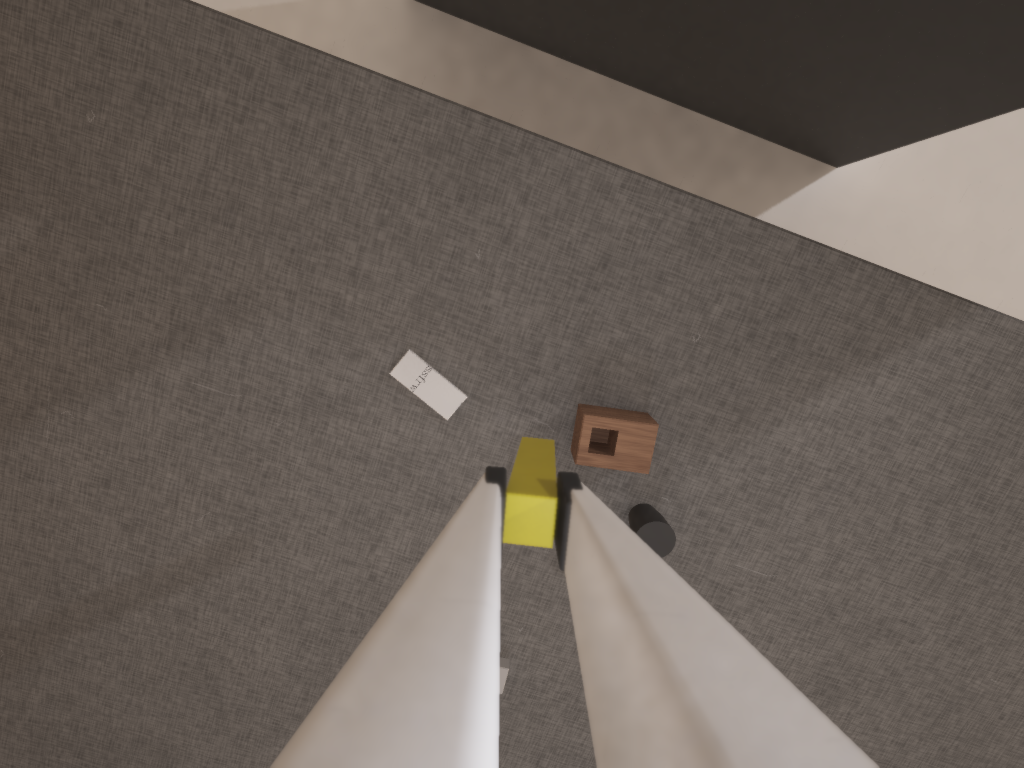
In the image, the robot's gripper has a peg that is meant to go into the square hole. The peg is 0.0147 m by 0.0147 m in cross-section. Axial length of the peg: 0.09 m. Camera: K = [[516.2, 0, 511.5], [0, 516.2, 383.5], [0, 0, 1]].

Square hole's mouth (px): (603, 441)
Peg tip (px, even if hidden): (536, 453)
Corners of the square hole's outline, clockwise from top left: (592, 427), (618, 430), (614, 456), (587, 452)
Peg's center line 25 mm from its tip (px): (535, 466)
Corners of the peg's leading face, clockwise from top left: (523, 437), (553, 440), (550, 470), (520, 467)
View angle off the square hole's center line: 21°
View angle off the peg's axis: 12°
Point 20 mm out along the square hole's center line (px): (608, 452)
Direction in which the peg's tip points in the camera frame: [0.07, -0.08, 0.99]
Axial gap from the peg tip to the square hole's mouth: 84 mm
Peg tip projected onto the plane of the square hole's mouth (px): (531, 407)

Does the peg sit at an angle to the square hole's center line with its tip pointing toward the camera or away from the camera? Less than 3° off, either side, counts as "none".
Away

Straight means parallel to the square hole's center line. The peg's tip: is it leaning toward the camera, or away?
away

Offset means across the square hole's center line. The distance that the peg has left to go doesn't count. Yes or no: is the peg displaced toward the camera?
Yes

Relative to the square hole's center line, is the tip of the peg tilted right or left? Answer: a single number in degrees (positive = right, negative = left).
1

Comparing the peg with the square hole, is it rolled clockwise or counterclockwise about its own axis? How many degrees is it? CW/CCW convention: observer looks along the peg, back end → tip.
3° counterclockwise

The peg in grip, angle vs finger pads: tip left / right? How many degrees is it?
5° right
